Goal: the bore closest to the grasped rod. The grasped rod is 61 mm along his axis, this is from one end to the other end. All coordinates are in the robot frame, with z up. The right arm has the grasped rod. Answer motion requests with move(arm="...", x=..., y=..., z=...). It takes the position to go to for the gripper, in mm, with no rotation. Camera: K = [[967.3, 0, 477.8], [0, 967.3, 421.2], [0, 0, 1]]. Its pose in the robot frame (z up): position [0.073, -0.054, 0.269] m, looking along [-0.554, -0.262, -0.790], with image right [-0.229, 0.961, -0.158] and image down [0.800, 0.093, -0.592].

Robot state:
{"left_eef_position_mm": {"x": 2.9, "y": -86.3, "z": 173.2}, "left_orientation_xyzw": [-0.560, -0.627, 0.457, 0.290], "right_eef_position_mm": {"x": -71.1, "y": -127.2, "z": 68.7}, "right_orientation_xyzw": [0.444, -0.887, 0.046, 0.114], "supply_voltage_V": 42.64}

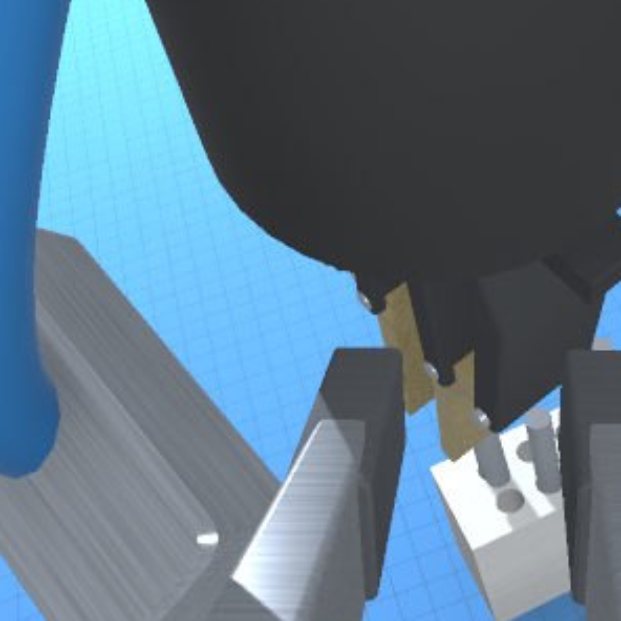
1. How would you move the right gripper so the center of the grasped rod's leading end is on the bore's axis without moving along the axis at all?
move(arm="right", x=-67.8, y=-123.9, z=68.7)
